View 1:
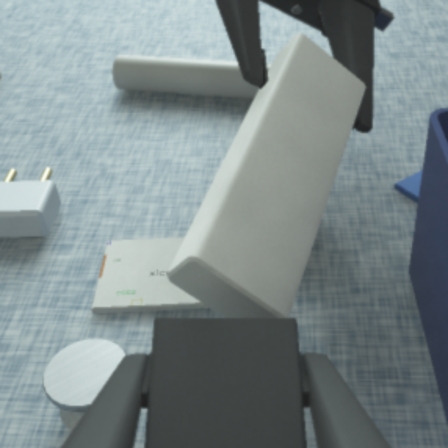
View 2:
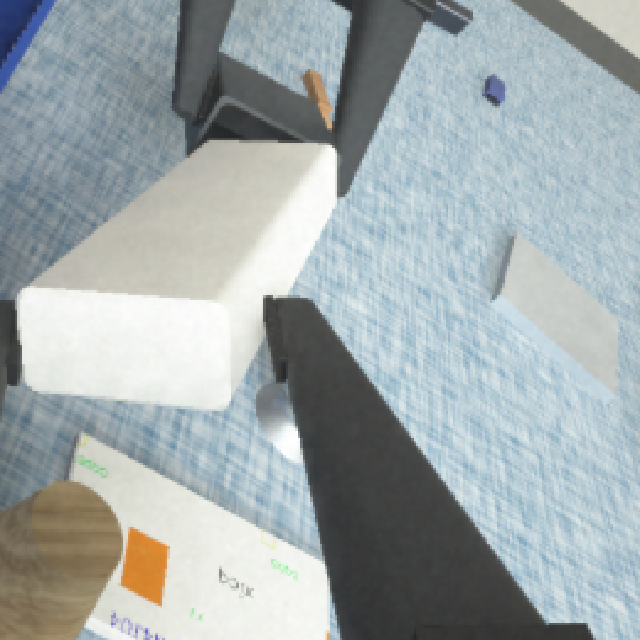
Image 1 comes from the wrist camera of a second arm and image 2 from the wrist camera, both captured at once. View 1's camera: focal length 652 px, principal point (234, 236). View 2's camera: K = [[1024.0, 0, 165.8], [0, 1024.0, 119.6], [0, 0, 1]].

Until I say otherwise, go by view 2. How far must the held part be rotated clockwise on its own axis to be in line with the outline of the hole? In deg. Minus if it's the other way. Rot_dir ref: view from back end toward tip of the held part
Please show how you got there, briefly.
Across its tip, its midline runs from (207, 172) to (332, 177)
Matched to the hole, that would run from (215, 139) to (322, 210)
So it's rolled about 32° anticlockwise
Answer: 32

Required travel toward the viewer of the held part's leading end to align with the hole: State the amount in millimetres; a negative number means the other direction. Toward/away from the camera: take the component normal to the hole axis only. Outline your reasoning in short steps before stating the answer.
View 2: tip at (268, 174), hole at (264, 157)
View 1: tip at (225, 300), hole at (225, 337)
Let g be the gap along the axis, d the offset away from view 2's camera, and s the offset to the right in view 2
s ≈ 0.0 mm
In view 2 it looks 4.4 mm out along the axis: 0.38 g + 0.93 d = 4.4
In view 1 it looks 10.3 mm out along the axis: 0.88 g - 0.34 d + 0.34 s = 10.3
Solving: g = 11.7 mm, d = 0.0 mm
Answer: 0.0

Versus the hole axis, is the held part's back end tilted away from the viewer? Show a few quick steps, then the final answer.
Tip at (268, 174)
50 mm back along its center line: (221, 230)
If it were straight, that would be at (292, 264)
The difference has a component of 44.4 px toward the viewer
At about 4.23 px/mm, that's 44.4 / 4.23 = 10.5 mm
Its back end leans asin(10.5 / 50) = 12° that way, so its tip points away from the viewer
Answer: no

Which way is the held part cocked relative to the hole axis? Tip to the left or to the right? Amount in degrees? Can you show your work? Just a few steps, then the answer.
Tip at (268, 174)
50 mm back along its center line: (221, 230)
If it were straight, that would be at (292, 264)
The difference has a component of 60.3 px to the left
At about 4.7 px/mm, that's 60.3 / 4.7 = 12.8 mm
Its back end leans asin(12.8 / 50) = 15° that way, so its tip points to the right
Answer: right, 15 degrees

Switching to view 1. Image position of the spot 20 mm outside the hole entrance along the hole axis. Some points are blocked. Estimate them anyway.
(225, 277)

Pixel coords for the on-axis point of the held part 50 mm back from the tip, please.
(274, 182)

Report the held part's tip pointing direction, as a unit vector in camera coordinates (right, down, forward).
[-0.32, 0.73, -0.61]

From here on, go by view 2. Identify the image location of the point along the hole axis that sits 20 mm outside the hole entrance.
(272, 187)

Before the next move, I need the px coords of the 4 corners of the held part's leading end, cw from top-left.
(206, 142), (332, 146), (332, 207), (208, 201)

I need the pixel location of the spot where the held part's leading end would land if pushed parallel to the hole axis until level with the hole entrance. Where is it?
(264, 157)

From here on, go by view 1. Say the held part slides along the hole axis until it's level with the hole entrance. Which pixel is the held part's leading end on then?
(225, 337)
